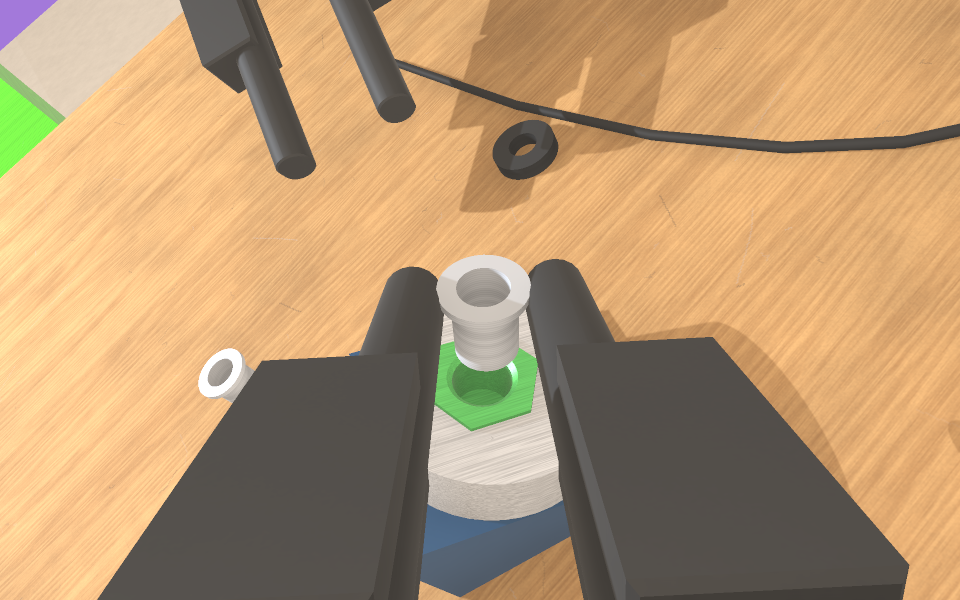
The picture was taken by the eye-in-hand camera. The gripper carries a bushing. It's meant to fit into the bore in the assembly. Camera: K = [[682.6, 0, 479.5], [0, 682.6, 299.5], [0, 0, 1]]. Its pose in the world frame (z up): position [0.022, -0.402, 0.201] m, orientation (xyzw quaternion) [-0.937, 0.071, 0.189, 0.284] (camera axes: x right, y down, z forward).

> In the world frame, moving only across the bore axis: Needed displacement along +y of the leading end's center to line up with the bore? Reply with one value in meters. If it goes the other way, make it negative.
0.006
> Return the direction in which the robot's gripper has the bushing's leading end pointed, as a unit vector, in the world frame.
[-0.35, -0.16, -0.92]
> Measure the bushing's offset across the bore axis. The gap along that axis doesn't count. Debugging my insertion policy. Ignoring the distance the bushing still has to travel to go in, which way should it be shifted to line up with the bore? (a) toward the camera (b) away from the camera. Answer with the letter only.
b
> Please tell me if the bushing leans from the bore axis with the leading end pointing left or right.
Right
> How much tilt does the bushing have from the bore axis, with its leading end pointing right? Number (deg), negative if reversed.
2.4
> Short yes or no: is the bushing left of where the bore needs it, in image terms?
No
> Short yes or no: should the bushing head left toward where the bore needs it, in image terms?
Yes
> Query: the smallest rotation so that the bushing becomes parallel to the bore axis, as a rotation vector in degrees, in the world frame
[1, 2, -1]
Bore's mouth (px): (482, 376)
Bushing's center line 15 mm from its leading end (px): (484, 303)
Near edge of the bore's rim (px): (482, 402)
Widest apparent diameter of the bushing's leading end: 64 px
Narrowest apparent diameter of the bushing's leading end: 49 px
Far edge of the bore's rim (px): (482, 352)
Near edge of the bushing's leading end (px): (486, 371)
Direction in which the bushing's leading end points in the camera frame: [0.04, 0.69, 0.73]
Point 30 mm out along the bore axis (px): (482, 302)
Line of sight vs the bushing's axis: 39.6 degrees
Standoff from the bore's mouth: 0.021 m
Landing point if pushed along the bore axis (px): (486, 395)
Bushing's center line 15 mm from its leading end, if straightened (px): (487, 304)
